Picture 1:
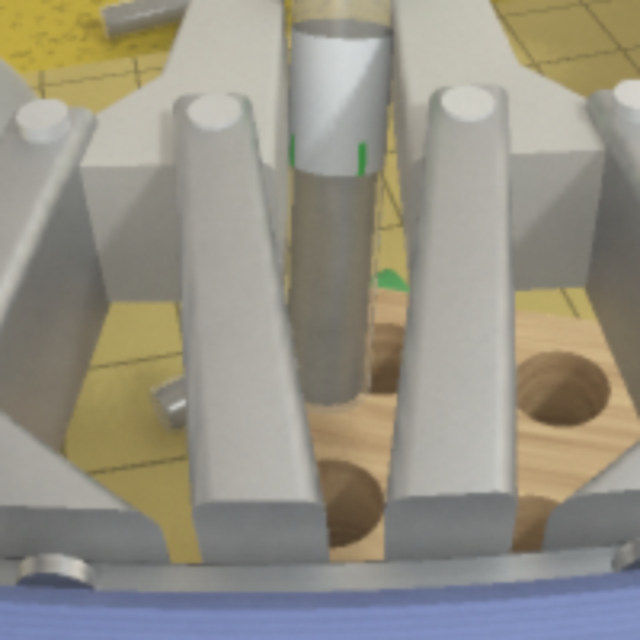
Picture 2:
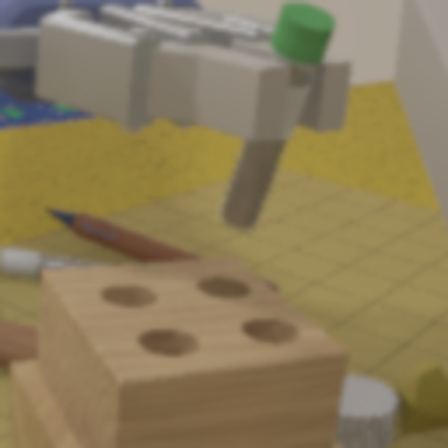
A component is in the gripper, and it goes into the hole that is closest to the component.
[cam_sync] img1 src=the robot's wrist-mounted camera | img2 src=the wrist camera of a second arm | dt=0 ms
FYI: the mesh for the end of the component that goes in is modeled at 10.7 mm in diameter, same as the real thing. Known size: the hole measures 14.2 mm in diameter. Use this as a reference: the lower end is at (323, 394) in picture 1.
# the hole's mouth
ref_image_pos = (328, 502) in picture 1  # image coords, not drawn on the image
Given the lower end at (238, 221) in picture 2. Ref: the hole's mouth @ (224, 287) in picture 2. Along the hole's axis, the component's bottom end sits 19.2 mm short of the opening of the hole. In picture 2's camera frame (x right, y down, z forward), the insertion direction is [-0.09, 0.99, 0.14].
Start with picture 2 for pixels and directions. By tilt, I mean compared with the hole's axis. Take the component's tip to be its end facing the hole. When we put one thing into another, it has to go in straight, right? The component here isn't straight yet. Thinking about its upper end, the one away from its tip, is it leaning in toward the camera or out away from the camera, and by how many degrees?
In toward the camera, 17.8 degrees.
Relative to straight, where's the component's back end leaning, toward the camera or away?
It's leaning toward the camera.
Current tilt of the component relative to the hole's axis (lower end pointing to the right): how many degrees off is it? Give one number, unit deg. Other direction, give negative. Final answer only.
-10.5
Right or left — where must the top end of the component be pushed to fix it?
It must be pushed to the left.
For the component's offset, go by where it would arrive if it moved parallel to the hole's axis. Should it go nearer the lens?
No
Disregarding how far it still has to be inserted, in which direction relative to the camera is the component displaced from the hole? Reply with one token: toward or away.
toward
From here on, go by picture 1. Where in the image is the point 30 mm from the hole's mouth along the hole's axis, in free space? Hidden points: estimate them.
(319, 346)
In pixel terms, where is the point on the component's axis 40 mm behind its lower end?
(341, 59)
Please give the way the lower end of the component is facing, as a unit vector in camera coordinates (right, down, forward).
[-0.05, 0.98, 0.20]
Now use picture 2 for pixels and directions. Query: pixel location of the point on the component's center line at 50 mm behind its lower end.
(297, 49)
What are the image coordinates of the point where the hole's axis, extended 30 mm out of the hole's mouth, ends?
(236, 177)
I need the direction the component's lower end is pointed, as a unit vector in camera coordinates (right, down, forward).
[-0.23, 0.86, 0.45]
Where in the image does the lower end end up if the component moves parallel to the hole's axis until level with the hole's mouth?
(229, 291)
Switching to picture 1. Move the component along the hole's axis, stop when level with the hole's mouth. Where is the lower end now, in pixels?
(329, 487)
